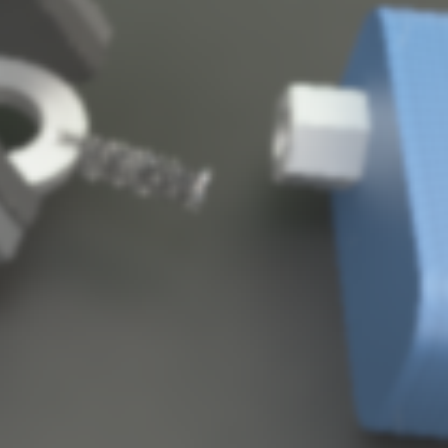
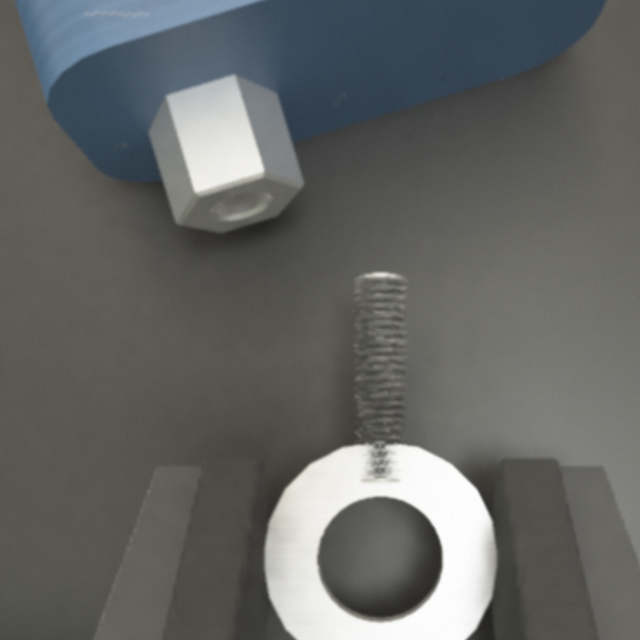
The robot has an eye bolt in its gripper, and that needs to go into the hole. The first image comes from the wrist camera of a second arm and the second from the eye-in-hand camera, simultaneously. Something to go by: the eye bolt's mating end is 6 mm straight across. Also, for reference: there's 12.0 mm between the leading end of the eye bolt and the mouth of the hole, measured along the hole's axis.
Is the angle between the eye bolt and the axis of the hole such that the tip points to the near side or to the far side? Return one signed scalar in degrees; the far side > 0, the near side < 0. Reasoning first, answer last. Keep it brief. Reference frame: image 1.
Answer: If it were straight, the eye bolt would be seen about 80° from end-on
It's seen about 92° from end-on
Its rear end leans 92 - 80 = 12° to the far side, so its tip points to the near side
Answer: -12
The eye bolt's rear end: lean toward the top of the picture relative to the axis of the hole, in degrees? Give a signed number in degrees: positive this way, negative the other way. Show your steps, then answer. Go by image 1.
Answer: Tip at x=202, y=190
20 mm back along its center line: x=67, y=149
If it were straight, that would be at x=61, y=177
The difference has a component of 27.5 px toward the top of the picture
At about 7.02 px/mm, that's 27.5 / 7.02 = 3.9 mm
Its rear end leans asin(3.9 / 20) = 11° that way, so its tip points toward the bottom of the picture
Answer: +11
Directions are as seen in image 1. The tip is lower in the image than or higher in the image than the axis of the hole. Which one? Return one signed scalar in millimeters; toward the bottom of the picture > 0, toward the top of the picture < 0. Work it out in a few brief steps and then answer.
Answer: Tip at x=202, y=190, hole at x=281, y=134
Gap along the axis ≈ 12.0 mm
Pushed straight in, it lands at x=287, y=198
Its miss has a component of 63.7 px toward the bottom of the picture
Scale that way ≈ 6.99 px/mm
Offset = 63.7 / 6.99 = 9.1 mm
Answer: +9.1
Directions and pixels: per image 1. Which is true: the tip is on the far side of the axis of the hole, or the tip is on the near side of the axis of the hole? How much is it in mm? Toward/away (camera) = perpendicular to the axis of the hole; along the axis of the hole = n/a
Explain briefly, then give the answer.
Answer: Image 1: tip at x=202, y=190, hole at x=281, y=134
Image 2: tip at x=380, y=278, hole at x=241, y=206
Let g be the gap along the axis, d the offset away from image 1's camera, and s the offset downward in image 1
s ≈ 9.1 mm
In image 1 it looks 9.9 mm out along the axis: 0.98 g + 0.21 d = 9.9
In image 2 it looks 12.4 mm across the axis (right is positive): -0.65 d + 0.76 s = 12.4
Solving: g = 11.9 mm, d = -8.4 mm
Answer: Near side, 8.4 mm
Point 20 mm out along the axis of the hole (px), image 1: x=144, y=121
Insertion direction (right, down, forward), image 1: [0.99, 0.10, -0.03]
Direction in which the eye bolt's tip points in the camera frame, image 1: [0.93, 0.30, -0.22]
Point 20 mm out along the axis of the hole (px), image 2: x=293, y=381
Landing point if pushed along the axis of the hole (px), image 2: x=349, y=174
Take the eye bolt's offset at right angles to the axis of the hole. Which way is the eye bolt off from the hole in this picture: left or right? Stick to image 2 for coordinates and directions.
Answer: right
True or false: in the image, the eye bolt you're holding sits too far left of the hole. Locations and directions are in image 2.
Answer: False
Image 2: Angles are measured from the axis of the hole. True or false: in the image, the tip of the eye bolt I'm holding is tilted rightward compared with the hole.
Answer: True
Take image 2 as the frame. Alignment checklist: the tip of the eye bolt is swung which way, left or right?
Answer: right
